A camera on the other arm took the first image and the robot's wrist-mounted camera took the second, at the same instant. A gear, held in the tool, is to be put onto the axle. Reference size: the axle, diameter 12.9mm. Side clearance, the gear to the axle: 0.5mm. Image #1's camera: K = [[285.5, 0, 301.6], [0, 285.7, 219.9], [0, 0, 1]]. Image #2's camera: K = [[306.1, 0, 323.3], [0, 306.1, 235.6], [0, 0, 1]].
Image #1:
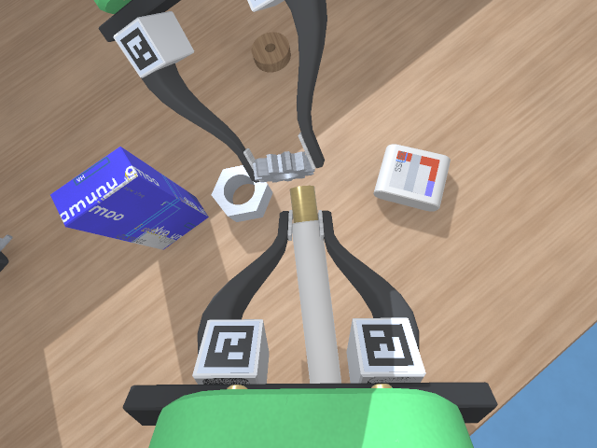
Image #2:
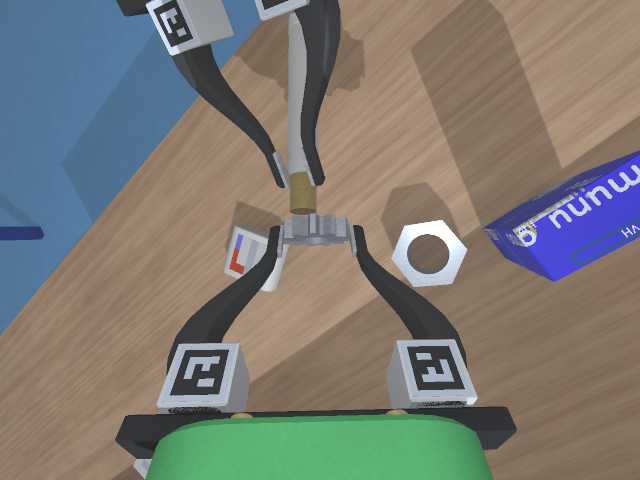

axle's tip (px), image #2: (303, 211)
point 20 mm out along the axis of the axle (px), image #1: (297, 150)
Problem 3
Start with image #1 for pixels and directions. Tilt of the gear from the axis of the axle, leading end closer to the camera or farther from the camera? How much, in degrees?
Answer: farther, 1°
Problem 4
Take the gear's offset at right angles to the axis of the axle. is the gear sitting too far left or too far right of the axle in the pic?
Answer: too far left
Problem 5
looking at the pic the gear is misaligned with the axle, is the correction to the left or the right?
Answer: to the right
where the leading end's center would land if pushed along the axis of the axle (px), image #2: (316, 208)
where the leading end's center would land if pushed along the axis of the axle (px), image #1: (286, 189)
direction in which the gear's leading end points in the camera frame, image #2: [-0.01, -0.98, 0.21]
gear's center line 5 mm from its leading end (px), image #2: (316, 233)
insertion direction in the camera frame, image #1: [0.12, 0.99, -0.05]
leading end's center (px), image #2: (316, 222)
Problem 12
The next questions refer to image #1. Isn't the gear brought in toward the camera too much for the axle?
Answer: Yes
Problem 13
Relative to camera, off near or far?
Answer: Near
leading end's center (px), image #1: (285, 176)
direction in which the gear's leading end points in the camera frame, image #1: [0.13, 0.99, -0.03]
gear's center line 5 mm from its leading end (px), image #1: (283, 166)
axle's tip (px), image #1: (302, 188)
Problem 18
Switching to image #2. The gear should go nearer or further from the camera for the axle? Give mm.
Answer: Further, 5.1 mm.
